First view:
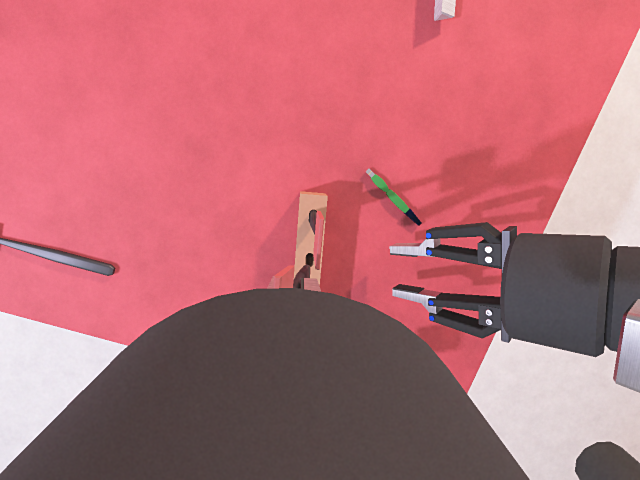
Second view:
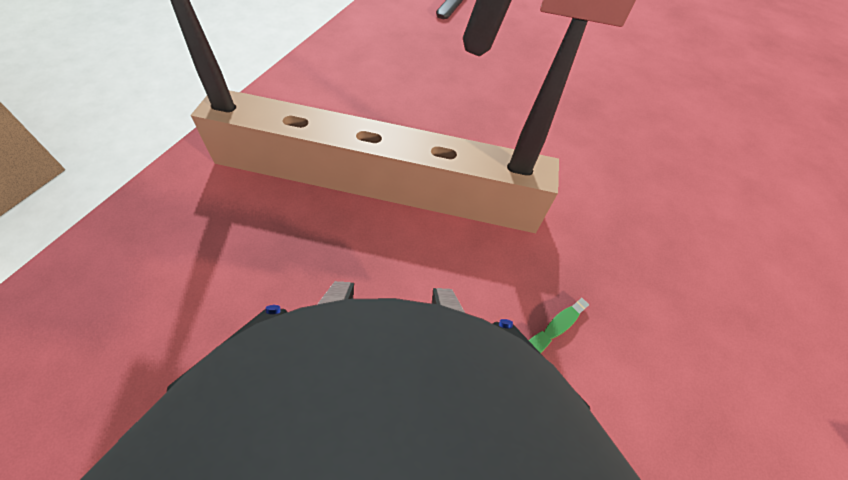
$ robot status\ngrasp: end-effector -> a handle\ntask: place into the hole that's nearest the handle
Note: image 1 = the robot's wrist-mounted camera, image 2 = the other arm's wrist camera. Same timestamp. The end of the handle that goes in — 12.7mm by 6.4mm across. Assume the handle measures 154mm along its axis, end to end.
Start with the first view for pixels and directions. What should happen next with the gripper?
Swing the handle's tail end 4° to the right and 11° toward the bottom of the picture, pivoting on its leading end. Move the handle 3.6 mm to the right and 5.3 mm toward the bottom of the picture. Then push it straight in.
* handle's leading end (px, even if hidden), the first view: (306, 272)
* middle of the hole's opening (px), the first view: (309, 260)
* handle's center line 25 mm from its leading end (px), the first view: (304, 276)
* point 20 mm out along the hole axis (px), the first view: (310, 266)
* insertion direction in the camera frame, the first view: [-0.05, -0.20, 0.98]
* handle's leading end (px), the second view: (473, 52)
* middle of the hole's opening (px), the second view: (443, 152)
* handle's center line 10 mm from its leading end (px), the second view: (482, 28)
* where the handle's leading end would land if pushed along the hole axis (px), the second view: (454, 149)
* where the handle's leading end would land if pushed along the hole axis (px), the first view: (305, 254)
